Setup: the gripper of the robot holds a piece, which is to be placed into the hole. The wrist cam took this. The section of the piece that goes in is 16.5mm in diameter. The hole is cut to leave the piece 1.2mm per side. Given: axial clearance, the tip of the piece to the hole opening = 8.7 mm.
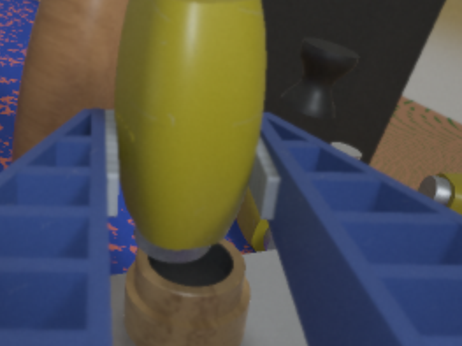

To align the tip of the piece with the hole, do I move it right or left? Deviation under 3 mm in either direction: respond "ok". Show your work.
Tip at (172, 239), hole at (190, 258)
Gap along the axis ≈ 8.7 mm
Pushed straight in, it lands at (169, 272)
Its miss has a component of 19.5 px left
Scale that way ≈ 4.55 px/mm
Offset = 19.5 / 4.55 = 4.3 mm
Answer: right

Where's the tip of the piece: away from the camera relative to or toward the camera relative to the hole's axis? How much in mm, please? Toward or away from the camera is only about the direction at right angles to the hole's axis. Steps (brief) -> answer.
Tip at (172, 239), hole at (190, 258)
Gap along the axis ≈ 8.7 mm
Pushed straight in, it lands at (169, 272)
Its miss has a component of 16.2 px toward the camera
Scale that way ≈ 2.82 px/mm
Offset = 16.2 / 2.82 = 5.7 mm
Answer: 5.7 mm toward

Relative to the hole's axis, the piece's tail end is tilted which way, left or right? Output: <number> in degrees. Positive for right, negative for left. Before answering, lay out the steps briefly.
Tip at (172, 239)
30 mm back along its center line: (184, 111)
If it were straight, that would be at (184, 111)
The difference has a component of 0.0 px right
At about 5.26 px/mm, that's 0.0 / 5.26 = 0.0 mm
Its tail end leans asin(0.0 / 30) = 0° that way
Answer: 0

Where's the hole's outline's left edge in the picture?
(148, 253)

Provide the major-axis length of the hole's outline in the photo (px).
84

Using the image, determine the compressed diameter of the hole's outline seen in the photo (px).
51

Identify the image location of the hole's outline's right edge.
(232, 263)

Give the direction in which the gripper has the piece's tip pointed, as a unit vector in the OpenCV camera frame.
[-0.03, 0.89, 0.46]

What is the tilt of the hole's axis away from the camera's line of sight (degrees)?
53

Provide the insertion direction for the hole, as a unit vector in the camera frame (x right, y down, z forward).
[-0.03, 0.89, 0.46]
